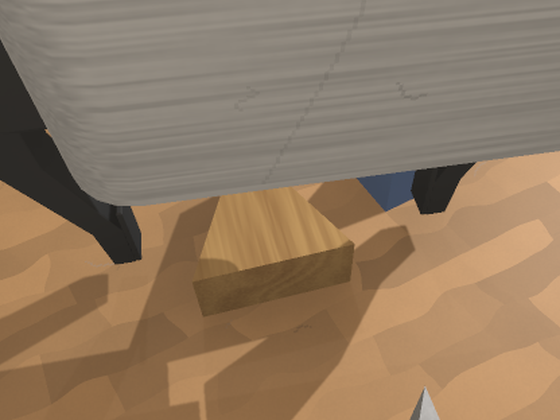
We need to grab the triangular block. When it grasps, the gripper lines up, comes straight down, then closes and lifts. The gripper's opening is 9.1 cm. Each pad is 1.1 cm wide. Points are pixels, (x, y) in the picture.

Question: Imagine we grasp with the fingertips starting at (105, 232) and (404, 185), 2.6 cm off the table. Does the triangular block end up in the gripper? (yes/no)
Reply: no
